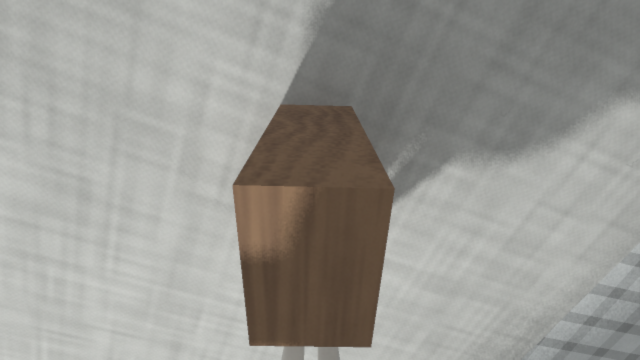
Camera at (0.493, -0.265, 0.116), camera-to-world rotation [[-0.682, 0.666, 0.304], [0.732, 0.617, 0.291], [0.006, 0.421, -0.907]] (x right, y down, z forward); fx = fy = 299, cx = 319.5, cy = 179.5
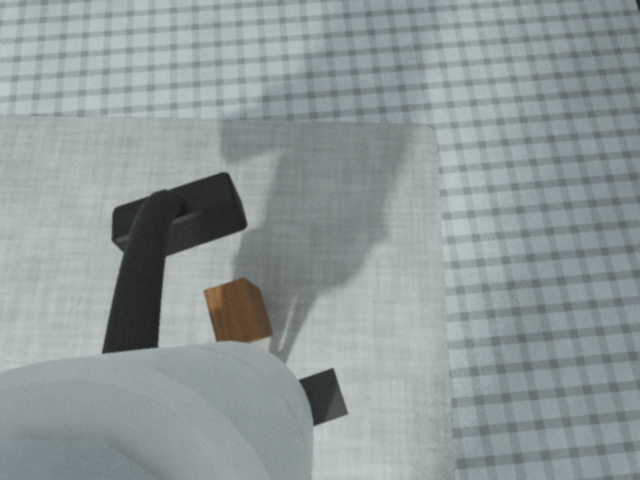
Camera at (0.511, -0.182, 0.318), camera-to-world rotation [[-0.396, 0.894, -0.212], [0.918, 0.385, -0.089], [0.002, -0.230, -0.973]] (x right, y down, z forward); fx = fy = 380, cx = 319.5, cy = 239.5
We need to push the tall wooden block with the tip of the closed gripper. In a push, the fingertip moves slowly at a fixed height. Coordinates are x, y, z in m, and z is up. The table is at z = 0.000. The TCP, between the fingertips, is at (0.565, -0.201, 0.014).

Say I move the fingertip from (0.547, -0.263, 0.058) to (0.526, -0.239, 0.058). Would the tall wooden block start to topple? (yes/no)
yes

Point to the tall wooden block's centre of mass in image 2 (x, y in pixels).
(242, 315)
